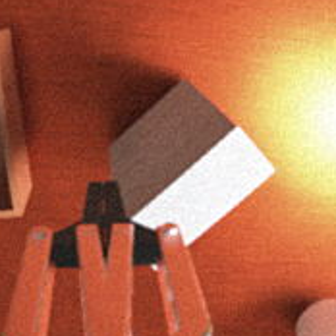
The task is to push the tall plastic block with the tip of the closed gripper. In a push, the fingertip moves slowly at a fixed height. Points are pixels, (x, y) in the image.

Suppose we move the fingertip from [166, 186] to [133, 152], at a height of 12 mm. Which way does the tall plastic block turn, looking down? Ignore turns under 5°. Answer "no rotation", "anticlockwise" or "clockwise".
clockwise
